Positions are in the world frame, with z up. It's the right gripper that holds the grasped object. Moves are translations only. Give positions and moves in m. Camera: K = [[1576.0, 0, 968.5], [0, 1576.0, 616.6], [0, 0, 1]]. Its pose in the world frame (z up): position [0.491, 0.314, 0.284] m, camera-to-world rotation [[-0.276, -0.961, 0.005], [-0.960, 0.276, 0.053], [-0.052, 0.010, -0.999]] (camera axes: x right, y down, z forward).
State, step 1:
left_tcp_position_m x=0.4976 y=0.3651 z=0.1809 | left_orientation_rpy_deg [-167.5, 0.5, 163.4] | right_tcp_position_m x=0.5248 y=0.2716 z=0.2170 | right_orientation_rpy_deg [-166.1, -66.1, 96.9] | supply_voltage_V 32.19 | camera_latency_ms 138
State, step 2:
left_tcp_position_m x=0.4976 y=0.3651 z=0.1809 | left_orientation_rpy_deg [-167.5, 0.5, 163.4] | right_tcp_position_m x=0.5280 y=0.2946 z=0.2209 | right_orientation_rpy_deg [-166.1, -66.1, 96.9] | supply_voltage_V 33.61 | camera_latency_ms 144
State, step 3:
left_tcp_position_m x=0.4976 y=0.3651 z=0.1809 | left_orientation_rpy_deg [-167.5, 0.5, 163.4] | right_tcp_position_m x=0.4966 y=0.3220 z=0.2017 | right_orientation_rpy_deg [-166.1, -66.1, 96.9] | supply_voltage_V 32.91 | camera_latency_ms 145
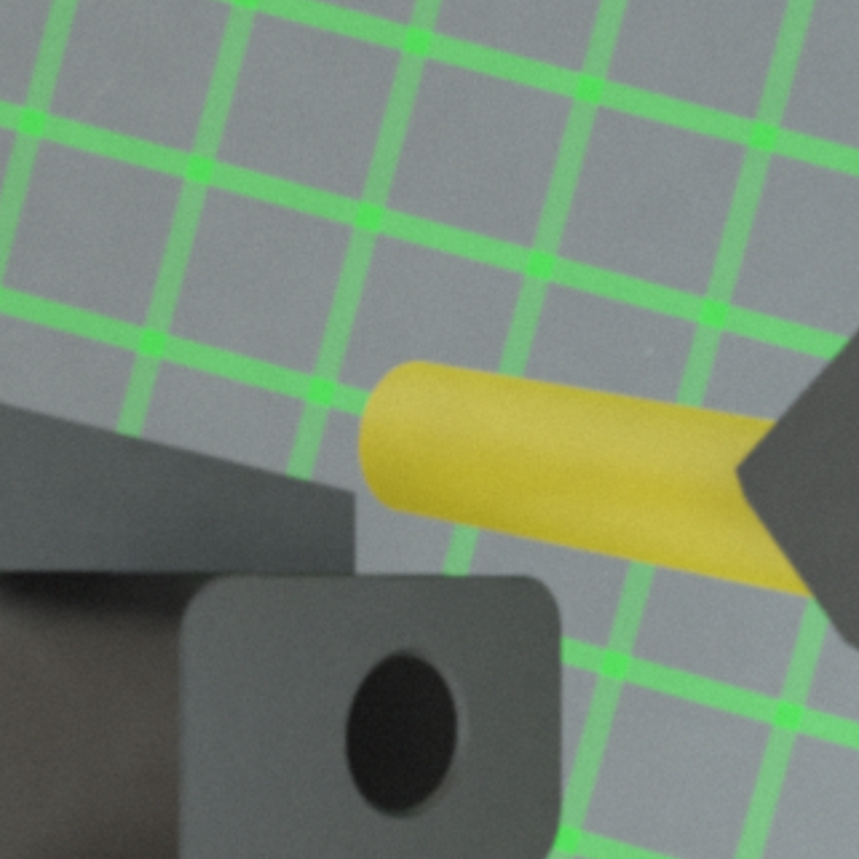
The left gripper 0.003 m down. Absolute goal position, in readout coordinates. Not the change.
x=0.4976 y=0.3651 z=0.1779

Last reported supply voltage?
32.91 V

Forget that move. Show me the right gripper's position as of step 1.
x=0.5248 y=0.2716 z=0.2170

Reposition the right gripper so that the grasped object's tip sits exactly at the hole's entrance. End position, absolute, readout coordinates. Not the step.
x=0.4800 y=0.3276 z=0.2004
